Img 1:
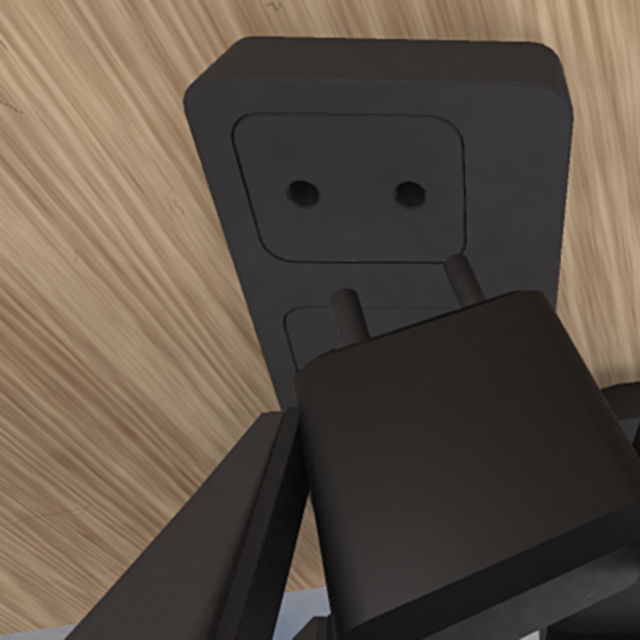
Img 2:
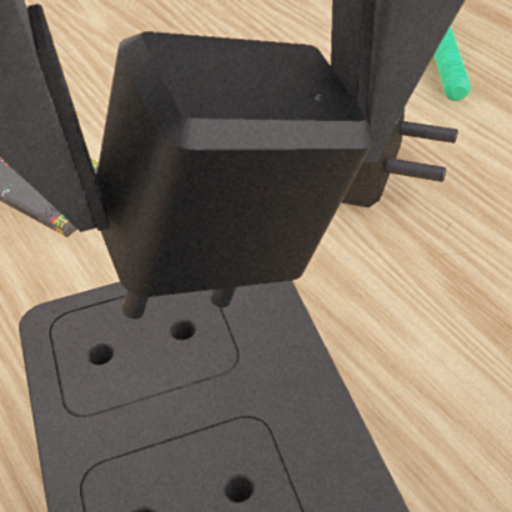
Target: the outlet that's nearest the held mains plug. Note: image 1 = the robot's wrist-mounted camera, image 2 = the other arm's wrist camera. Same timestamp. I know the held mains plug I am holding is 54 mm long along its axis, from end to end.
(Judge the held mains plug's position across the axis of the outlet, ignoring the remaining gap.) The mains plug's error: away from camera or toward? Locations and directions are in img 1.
Away from the camera.
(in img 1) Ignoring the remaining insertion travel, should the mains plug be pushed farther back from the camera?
No.
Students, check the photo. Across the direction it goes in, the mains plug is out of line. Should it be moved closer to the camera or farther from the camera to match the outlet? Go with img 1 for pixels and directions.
Closer
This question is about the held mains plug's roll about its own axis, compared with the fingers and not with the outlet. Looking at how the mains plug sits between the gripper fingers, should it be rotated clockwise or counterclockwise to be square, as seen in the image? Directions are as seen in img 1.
Clockwise
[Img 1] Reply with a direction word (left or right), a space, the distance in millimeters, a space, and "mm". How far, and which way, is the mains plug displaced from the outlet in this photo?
right 10.8 mm
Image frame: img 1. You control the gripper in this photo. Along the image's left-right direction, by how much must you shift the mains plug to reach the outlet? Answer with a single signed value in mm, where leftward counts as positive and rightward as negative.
+10.8 mm
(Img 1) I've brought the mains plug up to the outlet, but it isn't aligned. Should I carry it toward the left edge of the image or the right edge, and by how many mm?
The left edge, 10.8 mm
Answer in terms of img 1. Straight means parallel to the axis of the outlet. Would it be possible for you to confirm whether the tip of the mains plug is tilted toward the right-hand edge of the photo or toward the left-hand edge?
It is tilted toward the left-hand edge.
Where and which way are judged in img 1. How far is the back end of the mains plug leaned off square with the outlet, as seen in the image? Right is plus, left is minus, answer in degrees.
22°
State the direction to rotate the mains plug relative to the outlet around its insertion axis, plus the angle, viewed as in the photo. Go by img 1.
clockwise, 5°
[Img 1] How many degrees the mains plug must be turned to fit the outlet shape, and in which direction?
5° clockwise
